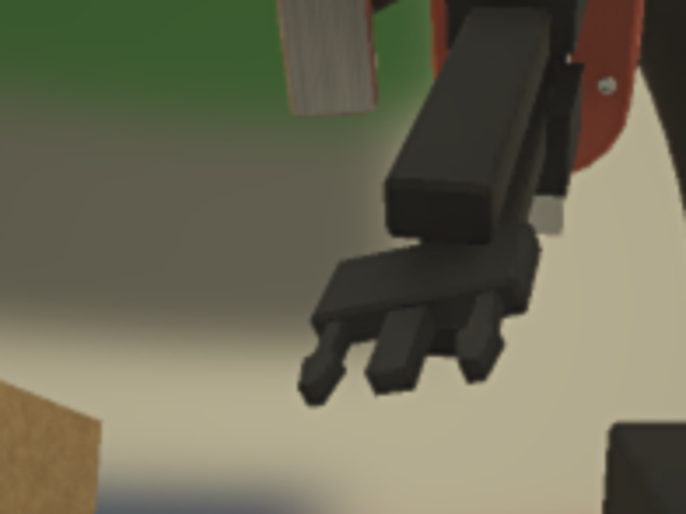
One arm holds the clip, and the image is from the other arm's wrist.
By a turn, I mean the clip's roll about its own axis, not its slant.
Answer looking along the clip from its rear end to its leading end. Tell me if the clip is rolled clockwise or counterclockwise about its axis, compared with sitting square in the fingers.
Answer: clockwise
